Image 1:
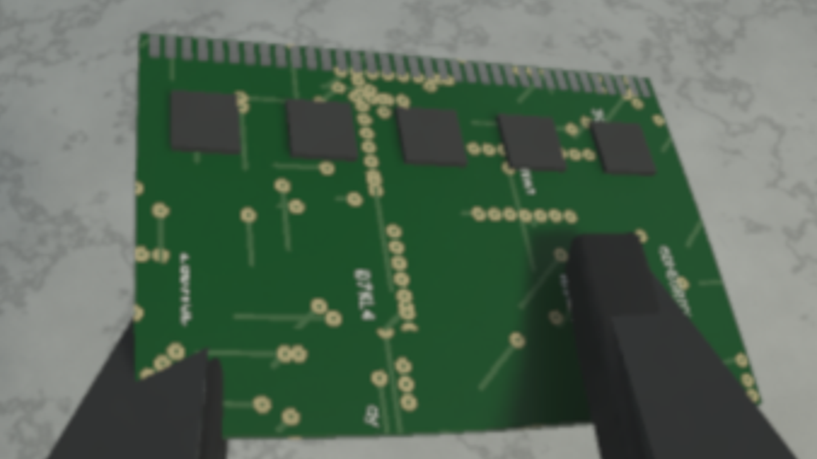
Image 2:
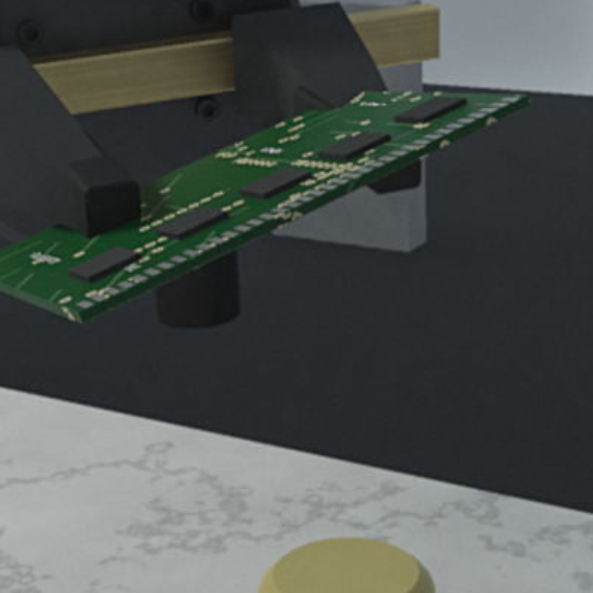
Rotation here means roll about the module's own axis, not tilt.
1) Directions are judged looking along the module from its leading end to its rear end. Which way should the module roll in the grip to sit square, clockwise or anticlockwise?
clockwise

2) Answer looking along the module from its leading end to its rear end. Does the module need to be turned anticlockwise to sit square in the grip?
no

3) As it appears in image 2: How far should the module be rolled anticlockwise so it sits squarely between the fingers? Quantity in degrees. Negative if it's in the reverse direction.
-13.5
